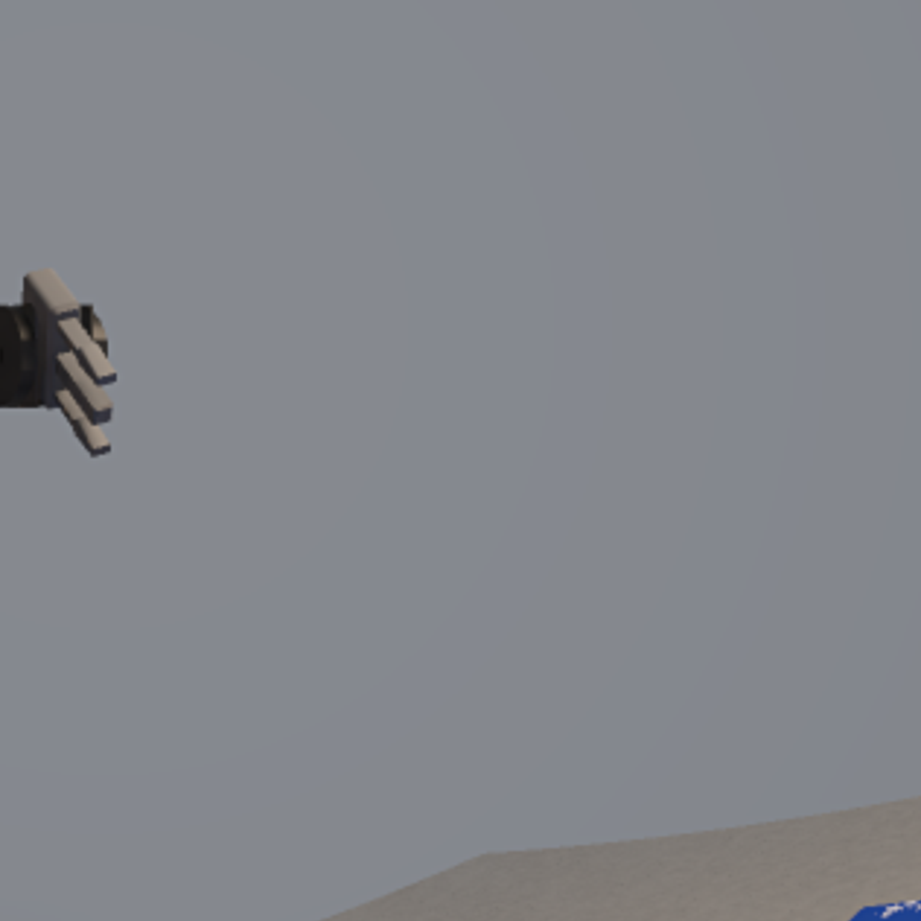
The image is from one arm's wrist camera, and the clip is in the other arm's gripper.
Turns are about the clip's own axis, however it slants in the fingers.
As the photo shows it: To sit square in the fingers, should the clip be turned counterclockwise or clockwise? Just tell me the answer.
clockwise
